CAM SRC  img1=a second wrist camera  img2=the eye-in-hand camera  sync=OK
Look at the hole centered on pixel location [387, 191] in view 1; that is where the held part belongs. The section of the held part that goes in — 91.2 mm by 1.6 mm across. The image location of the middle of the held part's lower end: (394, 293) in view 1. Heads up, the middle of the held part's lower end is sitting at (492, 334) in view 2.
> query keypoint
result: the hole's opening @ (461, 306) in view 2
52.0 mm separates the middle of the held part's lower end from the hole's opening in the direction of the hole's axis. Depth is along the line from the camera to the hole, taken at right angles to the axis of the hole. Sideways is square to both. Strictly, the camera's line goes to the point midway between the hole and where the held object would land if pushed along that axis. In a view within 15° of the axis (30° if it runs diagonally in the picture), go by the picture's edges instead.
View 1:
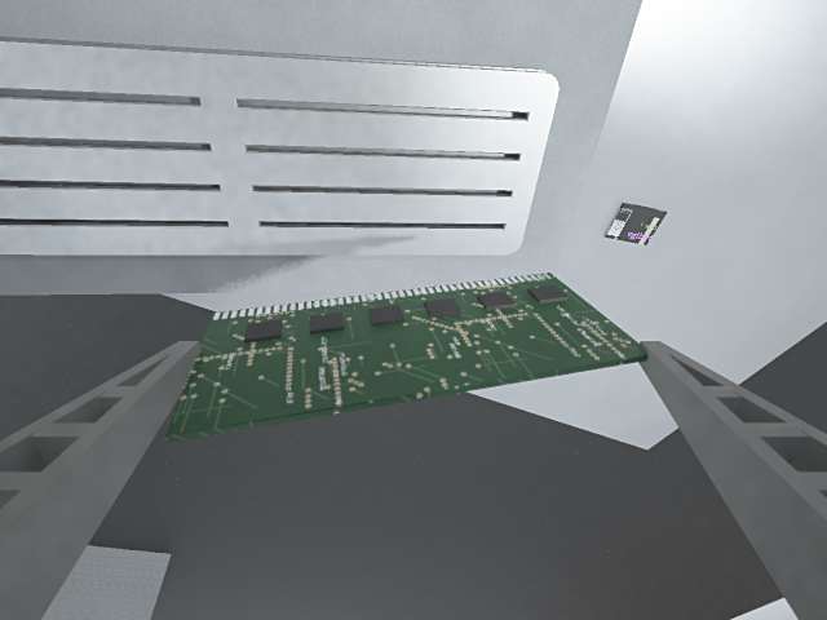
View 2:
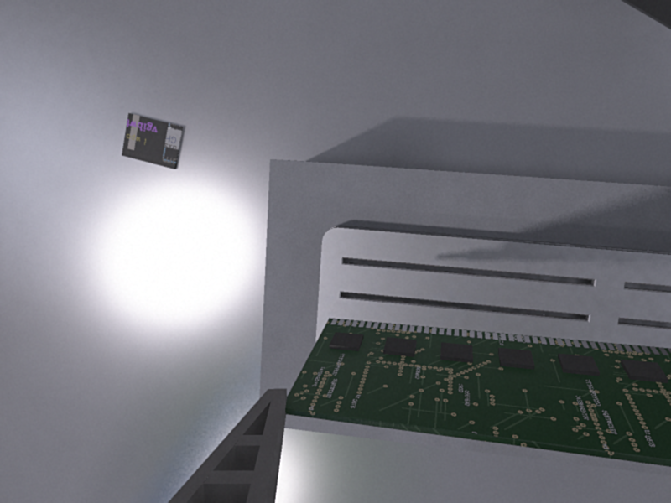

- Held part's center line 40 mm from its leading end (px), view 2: (505, 431)
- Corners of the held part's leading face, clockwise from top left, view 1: (223, 311), (542, 273), (541, 278), (224, 316)
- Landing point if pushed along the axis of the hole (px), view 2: (465, 288)

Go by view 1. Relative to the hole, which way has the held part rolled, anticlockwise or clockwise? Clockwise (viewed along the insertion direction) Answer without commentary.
Anticlockwise

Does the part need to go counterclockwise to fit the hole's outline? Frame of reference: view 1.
No
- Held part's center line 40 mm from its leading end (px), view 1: (432, 384)
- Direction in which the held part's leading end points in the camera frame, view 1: [-0.23, -0.47, 0.85]
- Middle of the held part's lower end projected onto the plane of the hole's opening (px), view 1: (384, 209)
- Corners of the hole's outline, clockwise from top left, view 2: (345, 292), (584, 315), (583, 320), (345, 297)

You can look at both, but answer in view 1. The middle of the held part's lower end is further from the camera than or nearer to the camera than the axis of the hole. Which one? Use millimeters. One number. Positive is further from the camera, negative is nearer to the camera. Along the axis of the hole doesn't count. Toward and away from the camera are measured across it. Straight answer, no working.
7
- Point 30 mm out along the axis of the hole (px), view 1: (392, 231)
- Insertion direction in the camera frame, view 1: [-0.11, -0.62, 0.77]
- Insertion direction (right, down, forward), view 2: [0.11, -0.16, 0.98]

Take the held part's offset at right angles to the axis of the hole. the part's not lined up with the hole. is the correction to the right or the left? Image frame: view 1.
to the right

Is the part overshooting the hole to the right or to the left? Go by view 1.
left

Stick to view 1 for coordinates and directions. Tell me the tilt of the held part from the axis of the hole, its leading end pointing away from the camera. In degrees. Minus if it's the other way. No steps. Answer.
9

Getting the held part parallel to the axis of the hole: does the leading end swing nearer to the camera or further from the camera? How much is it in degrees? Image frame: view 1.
Nearer, 9°

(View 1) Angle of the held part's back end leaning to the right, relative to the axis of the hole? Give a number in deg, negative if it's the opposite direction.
7

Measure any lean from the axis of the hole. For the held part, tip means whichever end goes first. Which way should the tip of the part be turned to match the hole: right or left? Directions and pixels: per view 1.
Right
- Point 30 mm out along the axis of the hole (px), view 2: (474, 332)
